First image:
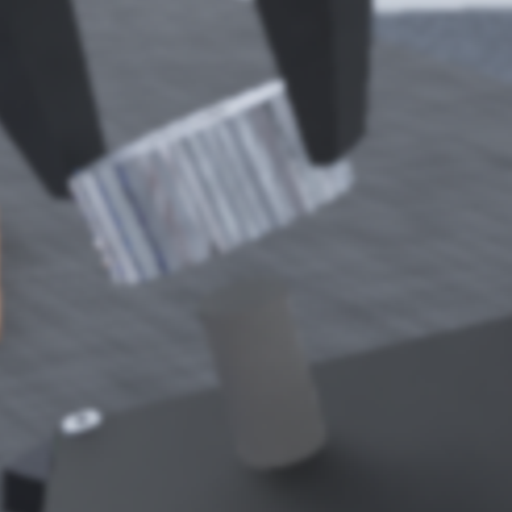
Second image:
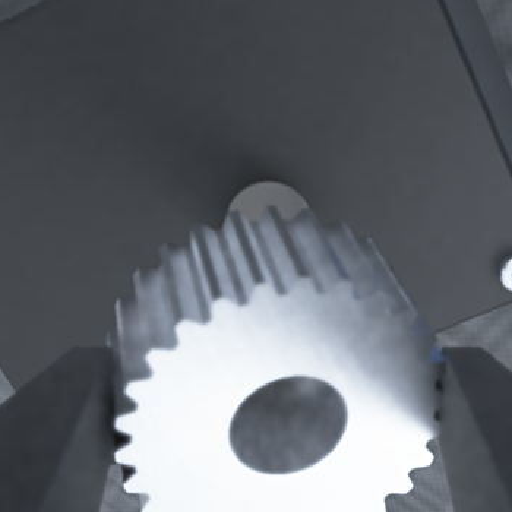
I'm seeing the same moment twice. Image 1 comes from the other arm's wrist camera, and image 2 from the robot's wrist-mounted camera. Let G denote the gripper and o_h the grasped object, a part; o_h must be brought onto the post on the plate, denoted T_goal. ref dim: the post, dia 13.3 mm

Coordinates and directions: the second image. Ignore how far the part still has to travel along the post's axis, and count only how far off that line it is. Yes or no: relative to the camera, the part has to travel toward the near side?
Yes

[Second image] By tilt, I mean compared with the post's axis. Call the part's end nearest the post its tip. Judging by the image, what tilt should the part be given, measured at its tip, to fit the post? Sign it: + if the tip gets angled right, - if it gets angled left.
12°

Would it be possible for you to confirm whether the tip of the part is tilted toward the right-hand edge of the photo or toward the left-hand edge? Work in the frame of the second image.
It is tilted toward the left-hand edge.

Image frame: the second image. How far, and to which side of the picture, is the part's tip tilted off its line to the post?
12° to the left

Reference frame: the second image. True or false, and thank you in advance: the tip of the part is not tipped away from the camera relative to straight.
True

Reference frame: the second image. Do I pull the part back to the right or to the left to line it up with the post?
right
